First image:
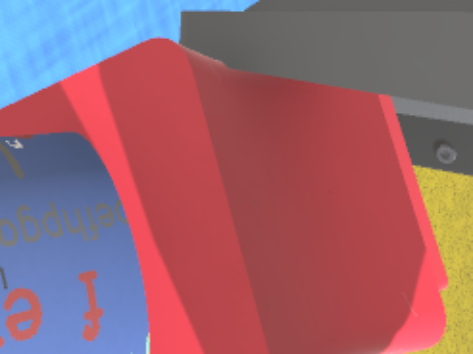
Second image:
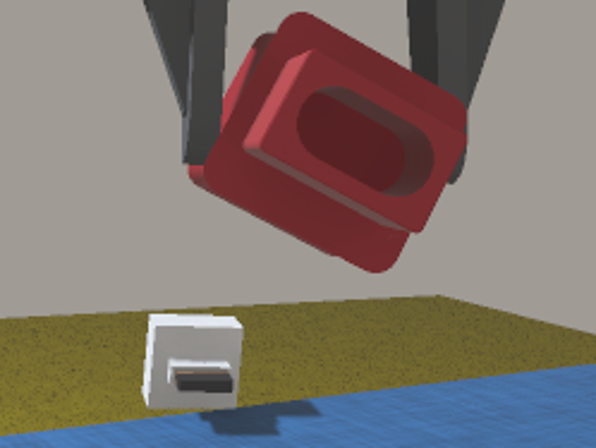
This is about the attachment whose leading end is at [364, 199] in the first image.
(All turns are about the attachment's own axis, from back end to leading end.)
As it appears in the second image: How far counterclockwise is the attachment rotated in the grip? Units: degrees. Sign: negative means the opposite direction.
-24
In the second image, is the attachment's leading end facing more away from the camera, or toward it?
toward
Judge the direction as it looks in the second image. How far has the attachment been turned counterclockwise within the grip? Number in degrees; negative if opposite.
-24
